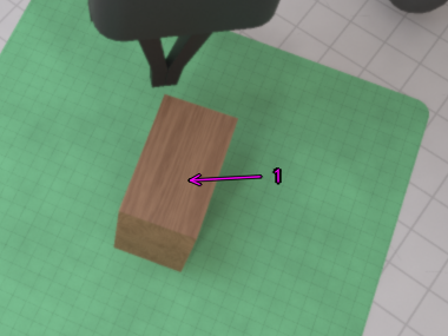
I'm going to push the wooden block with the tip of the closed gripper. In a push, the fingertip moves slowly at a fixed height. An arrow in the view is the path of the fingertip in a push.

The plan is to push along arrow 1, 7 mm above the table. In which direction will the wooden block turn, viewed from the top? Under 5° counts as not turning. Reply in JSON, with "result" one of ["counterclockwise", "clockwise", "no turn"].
{"result": "counterclockwise"}
